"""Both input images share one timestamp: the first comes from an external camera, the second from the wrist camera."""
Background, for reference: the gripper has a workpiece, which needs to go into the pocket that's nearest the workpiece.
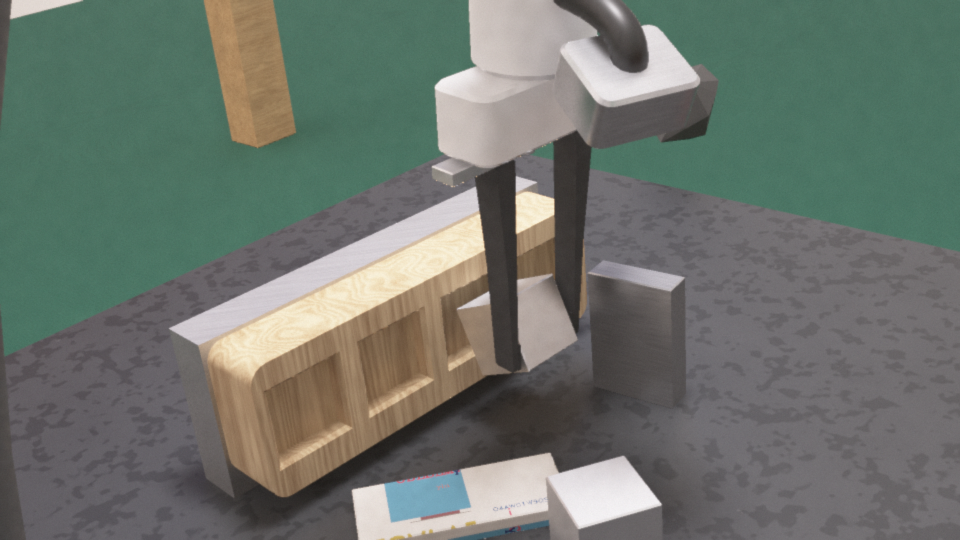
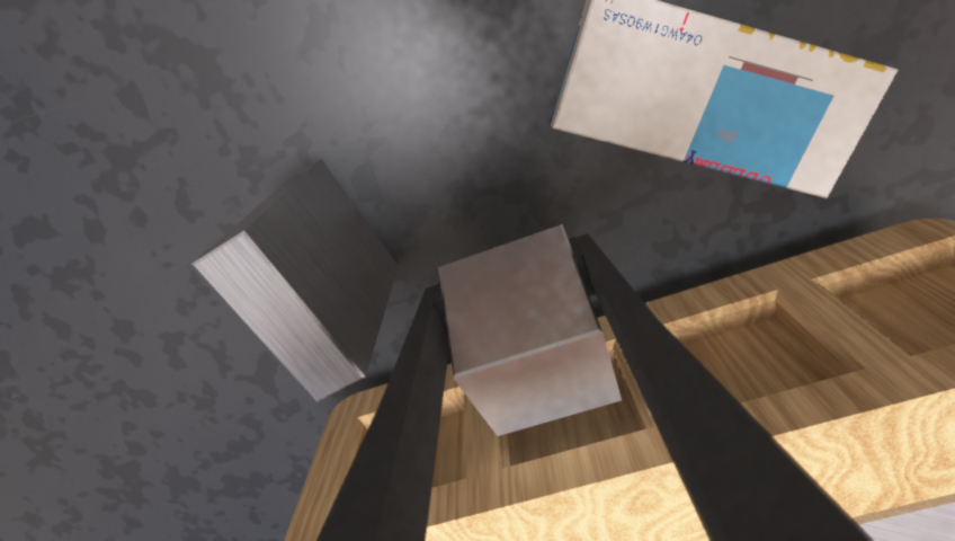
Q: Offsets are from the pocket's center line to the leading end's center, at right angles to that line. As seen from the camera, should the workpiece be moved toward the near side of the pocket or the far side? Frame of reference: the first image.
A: near
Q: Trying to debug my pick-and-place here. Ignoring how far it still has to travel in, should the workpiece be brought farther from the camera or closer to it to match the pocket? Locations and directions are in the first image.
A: Closer
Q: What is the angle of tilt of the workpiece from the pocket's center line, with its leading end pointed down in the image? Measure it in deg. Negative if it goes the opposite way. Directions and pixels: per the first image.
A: 18
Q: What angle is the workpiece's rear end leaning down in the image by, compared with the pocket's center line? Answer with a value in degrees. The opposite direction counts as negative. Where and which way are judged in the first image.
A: -18
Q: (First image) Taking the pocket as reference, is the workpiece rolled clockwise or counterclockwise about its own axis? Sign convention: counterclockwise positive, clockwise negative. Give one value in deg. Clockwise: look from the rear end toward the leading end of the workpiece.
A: 0
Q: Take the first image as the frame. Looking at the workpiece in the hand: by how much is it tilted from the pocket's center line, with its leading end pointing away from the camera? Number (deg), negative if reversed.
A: 15
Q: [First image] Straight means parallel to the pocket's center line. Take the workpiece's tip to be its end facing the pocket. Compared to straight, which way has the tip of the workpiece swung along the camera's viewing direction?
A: Away from the camera
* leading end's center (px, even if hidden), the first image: [493, 328]
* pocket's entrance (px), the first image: [474, 318]
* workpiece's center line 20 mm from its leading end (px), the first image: [519, 324]
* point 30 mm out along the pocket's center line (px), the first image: [518, 336]
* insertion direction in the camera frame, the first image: [-0.70, -0.26, 0.67]
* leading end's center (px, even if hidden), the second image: [544, 365]
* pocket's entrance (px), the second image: [563, 397]
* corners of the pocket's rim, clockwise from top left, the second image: [501, 377], [610, 344], [644, 423], [507, 461]
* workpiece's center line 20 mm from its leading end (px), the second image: [527, 329]
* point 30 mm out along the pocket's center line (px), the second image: [532, 314]
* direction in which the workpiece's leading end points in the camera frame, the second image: [0.32, 0.59, 0.74]
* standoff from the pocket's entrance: 11 mm
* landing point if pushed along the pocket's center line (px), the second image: [555, 393]
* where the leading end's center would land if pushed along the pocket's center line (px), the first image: [478, 321]
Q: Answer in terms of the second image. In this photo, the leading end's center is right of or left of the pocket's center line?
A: left
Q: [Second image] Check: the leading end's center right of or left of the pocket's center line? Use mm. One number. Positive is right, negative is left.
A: -2
